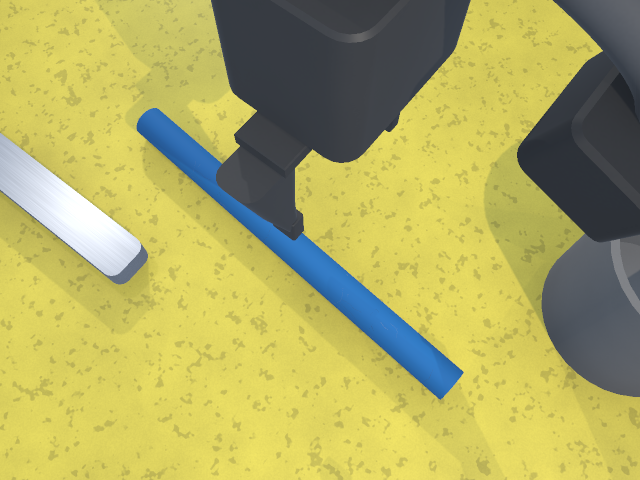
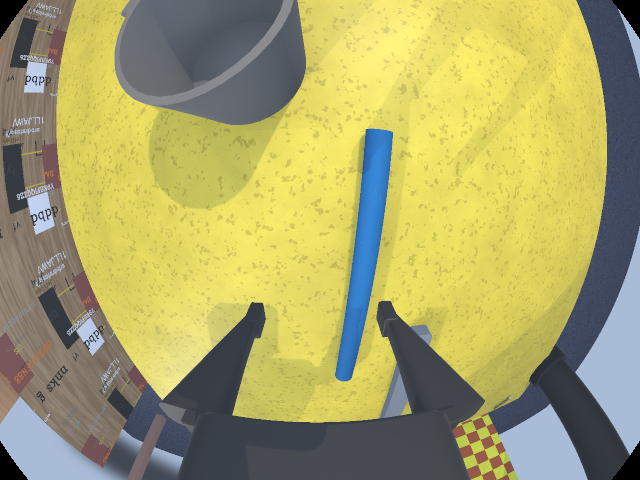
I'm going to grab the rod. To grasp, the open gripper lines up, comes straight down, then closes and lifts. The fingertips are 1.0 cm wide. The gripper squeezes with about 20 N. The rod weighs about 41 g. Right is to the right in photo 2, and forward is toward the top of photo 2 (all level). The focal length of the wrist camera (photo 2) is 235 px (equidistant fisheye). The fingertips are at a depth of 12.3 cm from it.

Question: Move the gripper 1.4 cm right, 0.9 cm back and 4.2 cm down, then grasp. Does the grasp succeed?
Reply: Yes.

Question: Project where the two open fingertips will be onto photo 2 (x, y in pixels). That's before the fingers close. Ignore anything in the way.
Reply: (297, 285) and (382, 284)

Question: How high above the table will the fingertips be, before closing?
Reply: 0.7 cm

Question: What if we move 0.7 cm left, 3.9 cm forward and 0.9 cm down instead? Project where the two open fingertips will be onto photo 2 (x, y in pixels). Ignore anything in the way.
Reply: (248, 238) and (368, 237)
